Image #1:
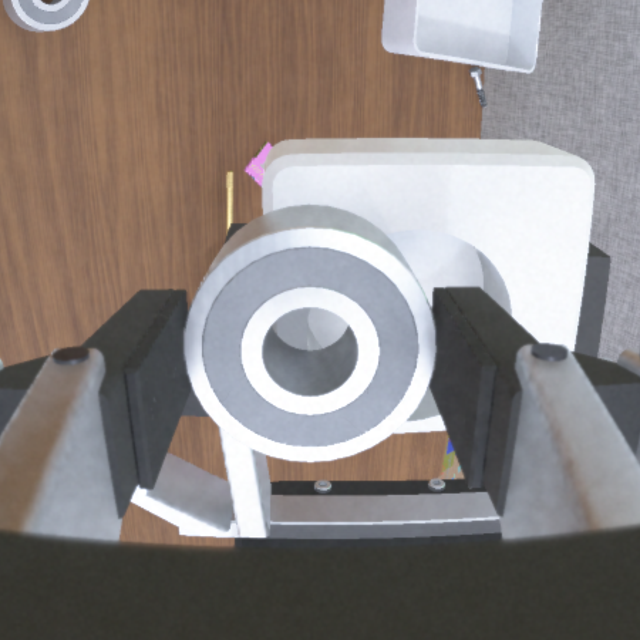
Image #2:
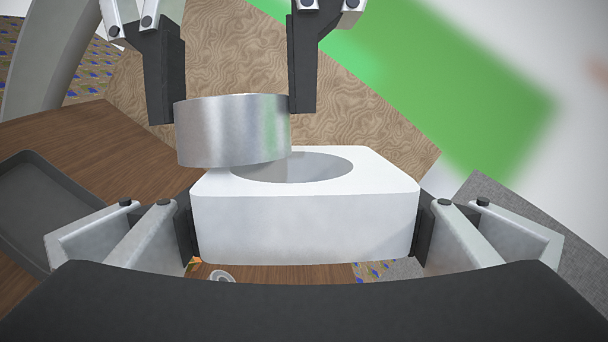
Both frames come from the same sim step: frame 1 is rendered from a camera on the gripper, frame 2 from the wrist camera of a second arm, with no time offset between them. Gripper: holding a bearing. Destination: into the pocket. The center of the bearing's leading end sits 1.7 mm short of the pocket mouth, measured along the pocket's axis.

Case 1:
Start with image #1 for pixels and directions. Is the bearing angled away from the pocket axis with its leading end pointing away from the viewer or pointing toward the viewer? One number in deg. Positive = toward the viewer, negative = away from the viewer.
-4
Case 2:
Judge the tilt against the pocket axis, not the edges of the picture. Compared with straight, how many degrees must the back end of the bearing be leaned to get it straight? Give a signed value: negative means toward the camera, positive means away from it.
+4°
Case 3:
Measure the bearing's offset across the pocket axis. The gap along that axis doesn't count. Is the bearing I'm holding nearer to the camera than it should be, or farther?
It's nearer than it should be.
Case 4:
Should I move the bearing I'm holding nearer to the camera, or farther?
I should move it farther.
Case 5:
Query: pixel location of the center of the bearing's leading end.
(309, 312)
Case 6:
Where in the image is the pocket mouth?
(412, 332)
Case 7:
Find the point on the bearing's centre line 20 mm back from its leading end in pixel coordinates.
(310, 351)
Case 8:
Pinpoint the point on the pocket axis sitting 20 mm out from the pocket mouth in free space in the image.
(433, 379)
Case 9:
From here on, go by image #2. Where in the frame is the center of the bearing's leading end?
(234, 156)
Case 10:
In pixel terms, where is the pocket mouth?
(291, 163)
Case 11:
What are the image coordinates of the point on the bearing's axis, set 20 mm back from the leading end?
(231, 101)
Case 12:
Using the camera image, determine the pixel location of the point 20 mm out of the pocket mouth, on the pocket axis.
(290, 104)
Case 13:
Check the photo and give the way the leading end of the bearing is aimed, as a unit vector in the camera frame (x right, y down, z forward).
[0.04, 0.98, 0.21]
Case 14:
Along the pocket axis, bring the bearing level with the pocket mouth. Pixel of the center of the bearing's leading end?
(235, 160)
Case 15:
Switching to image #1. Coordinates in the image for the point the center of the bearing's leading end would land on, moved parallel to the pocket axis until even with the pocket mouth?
(309, 308)
